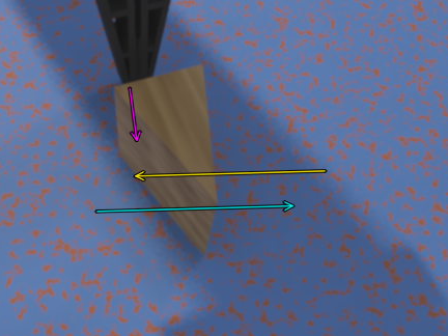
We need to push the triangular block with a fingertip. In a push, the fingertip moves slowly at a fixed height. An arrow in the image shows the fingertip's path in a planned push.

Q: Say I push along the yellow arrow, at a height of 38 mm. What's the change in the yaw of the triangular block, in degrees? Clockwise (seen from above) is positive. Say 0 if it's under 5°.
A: 58
